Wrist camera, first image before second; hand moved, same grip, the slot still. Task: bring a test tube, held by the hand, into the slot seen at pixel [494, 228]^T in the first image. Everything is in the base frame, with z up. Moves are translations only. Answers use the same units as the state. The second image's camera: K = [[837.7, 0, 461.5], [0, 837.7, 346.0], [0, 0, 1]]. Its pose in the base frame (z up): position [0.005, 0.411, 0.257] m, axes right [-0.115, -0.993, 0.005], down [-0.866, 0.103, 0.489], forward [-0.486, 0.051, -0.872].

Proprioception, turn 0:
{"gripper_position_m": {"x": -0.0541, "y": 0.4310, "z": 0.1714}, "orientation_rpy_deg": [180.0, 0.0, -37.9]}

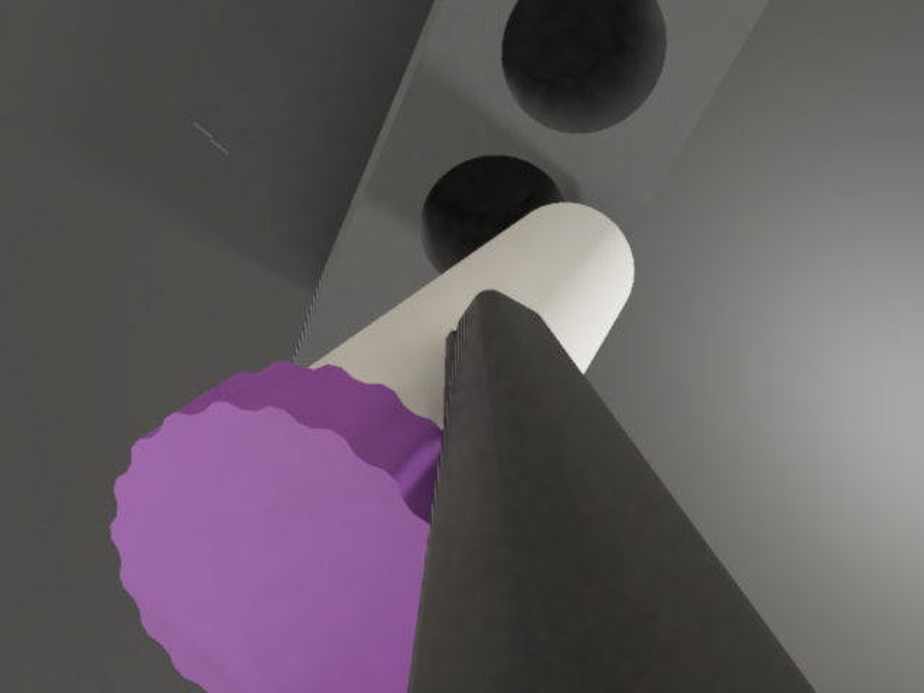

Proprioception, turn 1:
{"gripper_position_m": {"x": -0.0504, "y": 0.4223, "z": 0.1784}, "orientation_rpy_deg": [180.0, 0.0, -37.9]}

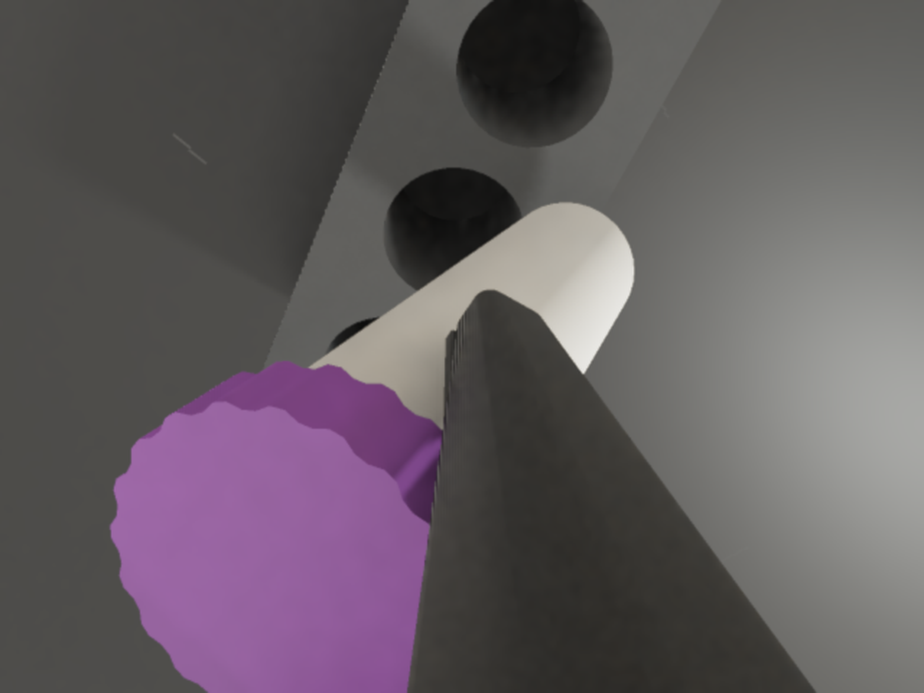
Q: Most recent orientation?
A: [180.0, 0.0, -37.9]
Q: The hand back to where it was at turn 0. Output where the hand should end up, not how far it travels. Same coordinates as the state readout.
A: {"x": -0.0541, "y": 0.4310, "z": 0.1714}
